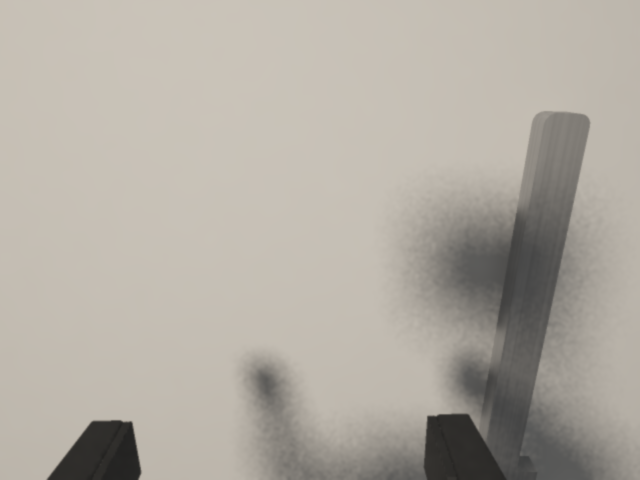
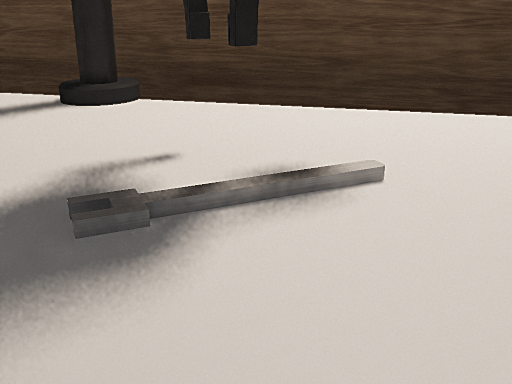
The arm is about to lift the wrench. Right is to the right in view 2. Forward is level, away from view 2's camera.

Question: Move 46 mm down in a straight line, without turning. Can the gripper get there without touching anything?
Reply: Yes.
